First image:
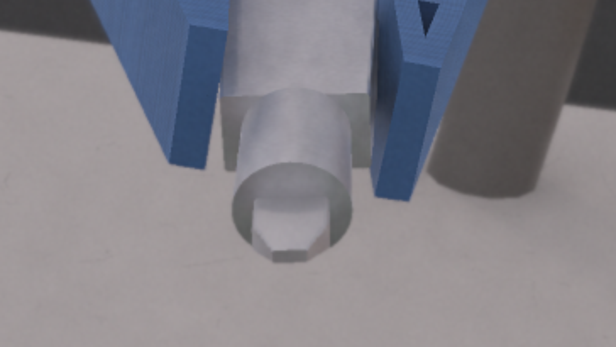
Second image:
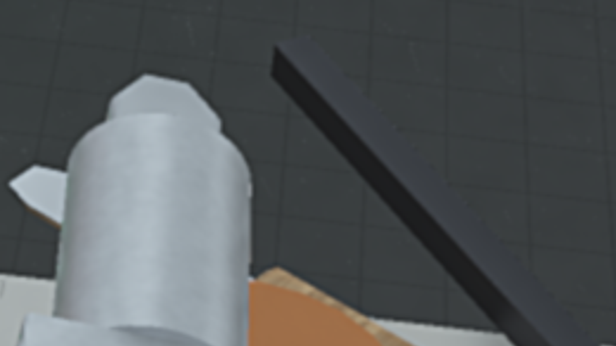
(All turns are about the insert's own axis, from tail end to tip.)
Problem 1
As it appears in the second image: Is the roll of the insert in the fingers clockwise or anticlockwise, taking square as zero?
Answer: Clockwise

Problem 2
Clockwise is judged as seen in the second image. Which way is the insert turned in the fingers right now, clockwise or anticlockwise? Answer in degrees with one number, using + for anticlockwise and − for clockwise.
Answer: -13
